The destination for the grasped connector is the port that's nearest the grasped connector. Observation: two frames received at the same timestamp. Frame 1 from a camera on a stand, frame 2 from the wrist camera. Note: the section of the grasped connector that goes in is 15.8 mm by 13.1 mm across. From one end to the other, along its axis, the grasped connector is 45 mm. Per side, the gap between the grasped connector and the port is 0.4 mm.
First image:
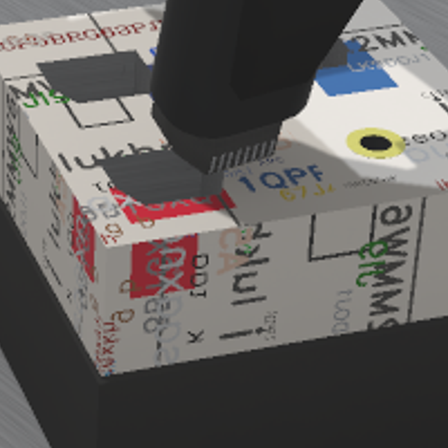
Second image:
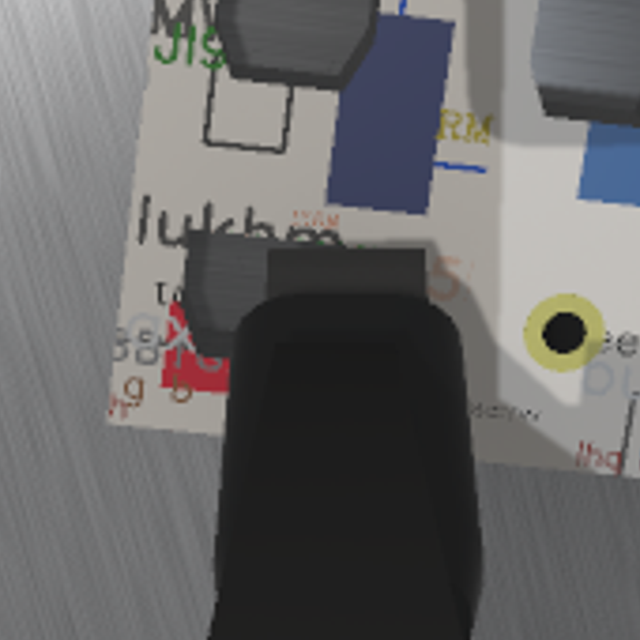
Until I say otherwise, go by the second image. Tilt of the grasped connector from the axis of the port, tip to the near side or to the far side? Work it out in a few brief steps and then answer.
Tip at (346, 299)
10 mm back along its center line: (346, 360)
If it were straight, that would be at (352, 331)
The difference has a component of 30.1 px to the far side
At about 9.68 px/mm, that's 30.1 / 9.68 = 3.1 mm
Its tail end leans asin(3.1 / 10) = 18° that way, so its tip points to the near side
Final answer: Near side

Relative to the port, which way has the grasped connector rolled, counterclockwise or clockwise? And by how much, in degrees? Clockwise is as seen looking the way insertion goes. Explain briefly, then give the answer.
Across its tip, its midline runs from (269, 299) to (422, 299)
Matched to the port, that would run from (270, 291) to (421, 308)
So it's rolled about 8° counterclockwise
Final answer: Counterclockwise, 8°

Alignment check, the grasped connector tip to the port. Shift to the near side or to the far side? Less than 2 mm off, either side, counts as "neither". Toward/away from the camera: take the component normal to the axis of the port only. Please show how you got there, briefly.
The second image: tip at (346, 299), port at (259, 299)
The first image: tip at (218, 133), port at (166, 175)
Let g be the gap along the axis, d the offset away from the second image's camera, and s the offset to the right in the second image
s ≈ 8.9 mm
In the second image it looks 0.4 mm out along the axis: 0.31 g + 0.95 d - 0.07 s = 0.4
In the first image it looks 6.4 mm out along the axis: 0.85 g - 0.42 d + 0.31 s = 6.4
Solving: g = 4.1 mm, d = -0.3 mm
Final answer: neither
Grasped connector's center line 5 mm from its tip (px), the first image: (224, 111)
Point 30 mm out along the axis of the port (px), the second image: (264, 405)
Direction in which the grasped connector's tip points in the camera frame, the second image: [0.00, -0.51, 0.86]
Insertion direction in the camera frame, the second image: [-0.06, -0.21, 0.98]
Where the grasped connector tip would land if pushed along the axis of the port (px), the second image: (343, 287)
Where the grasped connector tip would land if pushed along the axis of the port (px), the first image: (216, 158)

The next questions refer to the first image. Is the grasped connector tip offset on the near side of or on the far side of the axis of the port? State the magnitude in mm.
Far side, 5.5 mm

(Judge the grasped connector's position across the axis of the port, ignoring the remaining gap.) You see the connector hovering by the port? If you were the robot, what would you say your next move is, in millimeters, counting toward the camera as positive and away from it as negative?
+5.5 mm
